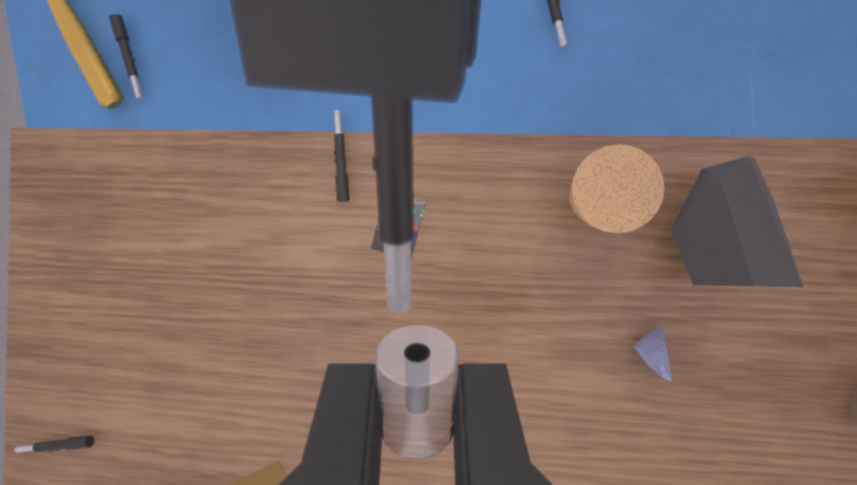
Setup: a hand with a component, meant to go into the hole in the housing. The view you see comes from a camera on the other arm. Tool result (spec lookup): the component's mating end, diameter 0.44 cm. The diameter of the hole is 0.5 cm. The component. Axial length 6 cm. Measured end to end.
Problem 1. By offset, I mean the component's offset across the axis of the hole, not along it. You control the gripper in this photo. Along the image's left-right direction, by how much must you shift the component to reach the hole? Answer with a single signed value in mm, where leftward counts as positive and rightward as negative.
-3.2 mm
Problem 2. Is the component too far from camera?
Yes
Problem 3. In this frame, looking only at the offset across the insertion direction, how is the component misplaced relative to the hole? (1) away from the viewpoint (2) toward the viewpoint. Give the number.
1
